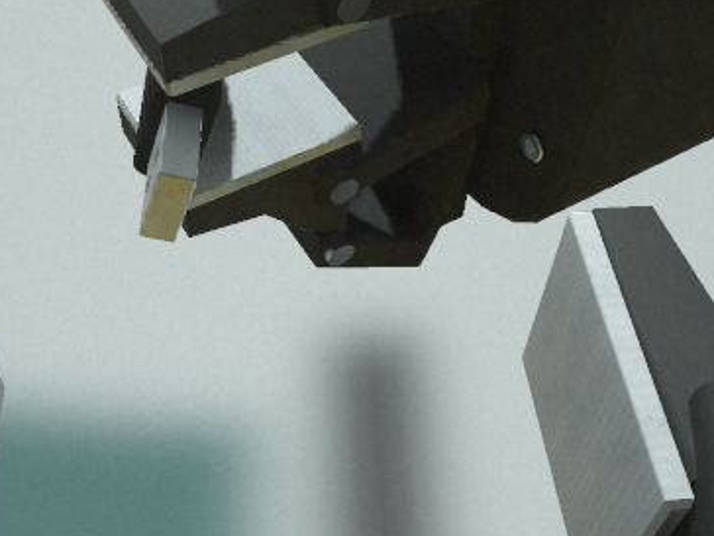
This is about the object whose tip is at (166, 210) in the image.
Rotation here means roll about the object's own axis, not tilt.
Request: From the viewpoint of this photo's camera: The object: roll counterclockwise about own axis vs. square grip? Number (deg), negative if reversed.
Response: -18
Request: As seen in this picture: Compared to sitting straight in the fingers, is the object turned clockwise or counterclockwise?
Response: clockwise
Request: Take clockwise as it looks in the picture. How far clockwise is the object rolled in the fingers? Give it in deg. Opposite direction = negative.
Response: 18
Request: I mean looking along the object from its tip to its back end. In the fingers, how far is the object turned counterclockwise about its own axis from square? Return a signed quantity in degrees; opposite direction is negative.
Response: -18
